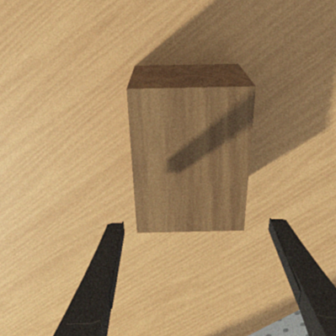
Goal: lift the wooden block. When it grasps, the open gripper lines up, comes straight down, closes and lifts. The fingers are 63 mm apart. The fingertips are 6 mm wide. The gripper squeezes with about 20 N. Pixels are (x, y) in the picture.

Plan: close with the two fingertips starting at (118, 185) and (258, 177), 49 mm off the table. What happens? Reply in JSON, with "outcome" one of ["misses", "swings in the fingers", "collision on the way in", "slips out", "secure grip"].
{"outcome": "misses"}
